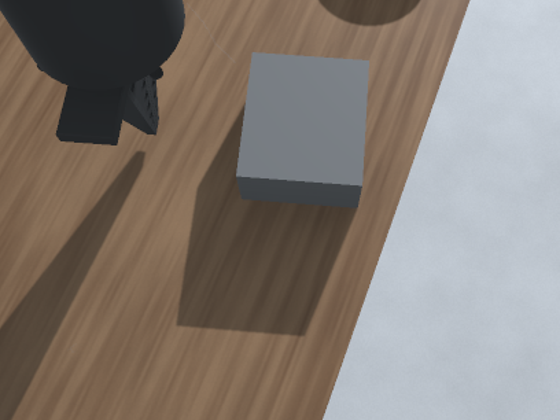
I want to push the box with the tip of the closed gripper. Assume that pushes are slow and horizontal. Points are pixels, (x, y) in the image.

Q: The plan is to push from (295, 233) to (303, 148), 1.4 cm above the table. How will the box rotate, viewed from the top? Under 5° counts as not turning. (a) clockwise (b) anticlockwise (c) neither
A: c
